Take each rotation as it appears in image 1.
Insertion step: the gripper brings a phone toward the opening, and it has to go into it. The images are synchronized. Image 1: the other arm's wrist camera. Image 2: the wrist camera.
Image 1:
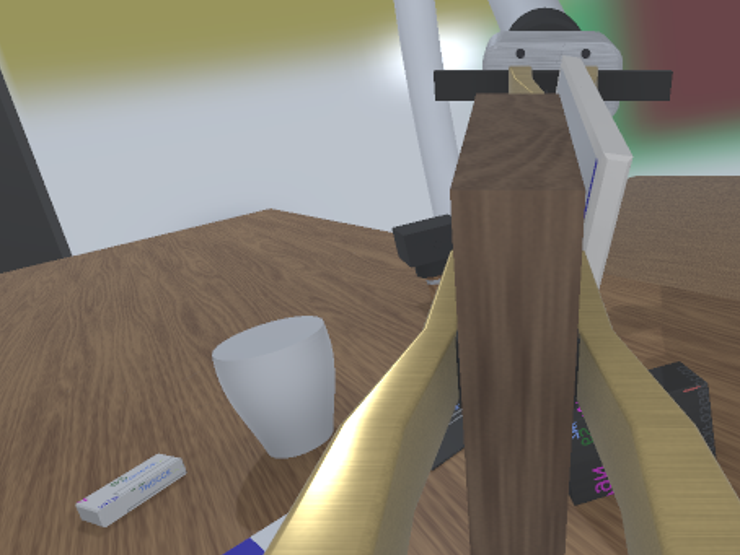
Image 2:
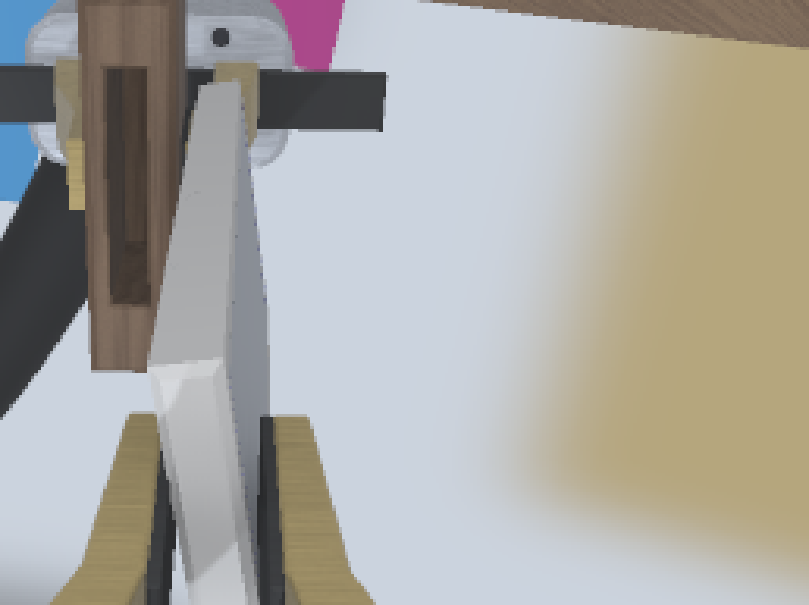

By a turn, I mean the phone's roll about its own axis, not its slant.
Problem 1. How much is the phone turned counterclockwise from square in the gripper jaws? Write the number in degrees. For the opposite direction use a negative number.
-8.4

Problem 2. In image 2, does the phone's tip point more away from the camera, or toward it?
away

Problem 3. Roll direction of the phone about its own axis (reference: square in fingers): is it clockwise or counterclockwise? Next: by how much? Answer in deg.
8.4 degrees clockwise
